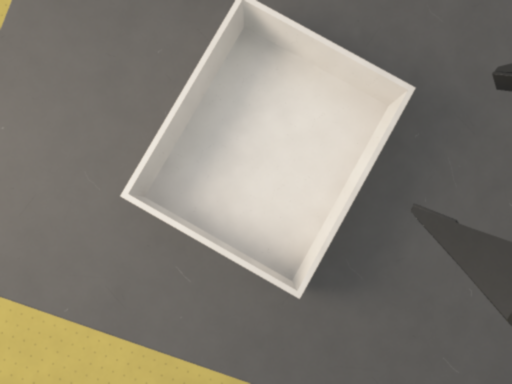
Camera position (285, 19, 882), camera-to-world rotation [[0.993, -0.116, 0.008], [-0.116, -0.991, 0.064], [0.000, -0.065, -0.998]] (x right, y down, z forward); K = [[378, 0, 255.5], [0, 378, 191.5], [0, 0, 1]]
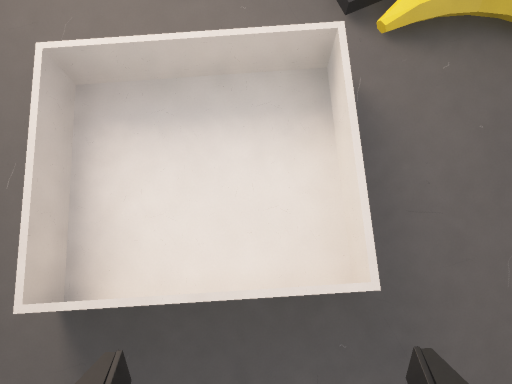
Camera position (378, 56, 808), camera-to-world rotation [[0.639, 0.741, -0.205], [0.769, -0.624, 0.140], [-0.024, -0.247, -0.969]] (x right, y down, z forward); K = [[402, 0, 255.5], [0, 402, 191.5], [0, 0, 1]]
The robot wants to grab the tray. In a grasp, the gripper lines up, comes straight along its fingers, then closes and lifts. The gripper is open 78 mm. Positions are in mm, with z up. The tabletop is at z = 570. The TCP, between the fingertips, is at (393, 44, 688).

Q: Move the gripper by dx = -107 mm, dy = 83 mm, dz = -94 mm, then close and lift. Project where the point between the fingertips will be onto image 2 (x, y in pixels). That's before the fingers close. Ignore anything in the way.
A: (257, 88)

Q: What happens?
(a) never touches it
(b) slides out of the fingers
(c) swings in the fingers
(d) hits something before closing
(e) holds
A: d
